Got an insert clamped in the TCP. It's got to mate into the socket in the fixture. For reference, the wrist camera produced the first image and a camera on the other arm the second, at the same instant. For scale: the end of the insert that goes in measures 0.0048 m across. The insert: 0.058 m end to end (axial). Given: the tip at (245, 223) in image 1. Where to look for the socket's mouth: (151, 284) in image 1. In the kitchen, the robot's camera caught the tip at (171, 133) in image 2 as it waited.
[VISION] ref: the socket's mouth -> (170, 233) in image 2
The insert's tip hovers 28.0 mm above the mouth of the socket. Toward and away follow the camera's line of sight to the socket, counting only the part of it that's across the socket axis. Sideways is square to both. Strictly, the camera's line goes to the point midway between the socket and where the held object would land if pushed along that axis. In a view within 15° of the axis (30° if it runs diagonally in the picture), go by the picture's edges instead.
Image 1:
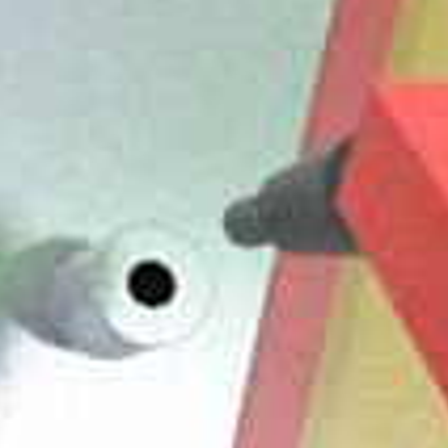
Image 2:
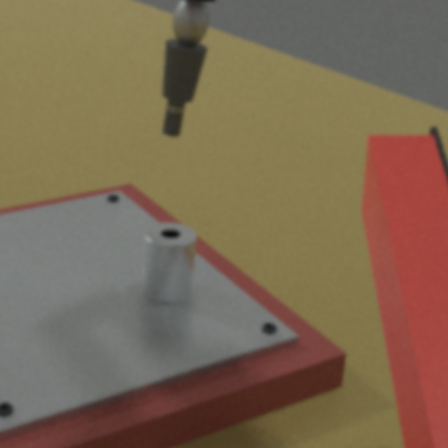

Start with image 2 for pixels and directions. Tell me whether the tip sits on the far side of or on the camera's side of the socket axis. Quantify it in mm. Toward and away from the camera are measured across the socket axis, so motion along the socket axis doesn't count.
1 mm to the far side

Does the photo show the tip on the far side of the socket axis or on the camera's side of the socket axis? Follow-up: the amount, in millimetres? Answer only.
1 mm to the far side

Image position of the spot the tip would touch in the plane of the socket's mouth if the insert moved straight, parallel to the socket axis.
(165, 231)

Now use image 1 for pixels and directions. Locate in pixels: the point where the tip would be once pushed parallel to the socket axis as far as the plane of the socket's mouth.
(150, 268)

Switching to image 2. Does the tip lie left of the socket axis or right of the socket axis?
Left

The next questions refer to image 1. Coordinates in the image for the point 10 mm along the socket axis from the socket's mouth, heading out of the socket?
(182, 270)

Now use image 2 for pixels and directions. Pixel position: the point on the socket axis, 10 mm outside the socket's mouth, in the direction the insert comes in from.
(172, 199)

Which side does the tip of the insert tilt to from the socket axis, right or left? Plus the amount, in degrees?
7° left

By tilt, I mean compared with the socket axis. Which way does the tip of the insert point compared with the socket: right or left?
Left

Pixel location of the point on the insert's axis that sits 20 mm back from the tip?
(184, 59)

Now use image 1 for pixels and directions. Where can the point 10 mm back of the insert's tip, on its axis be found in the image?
(299, 211)
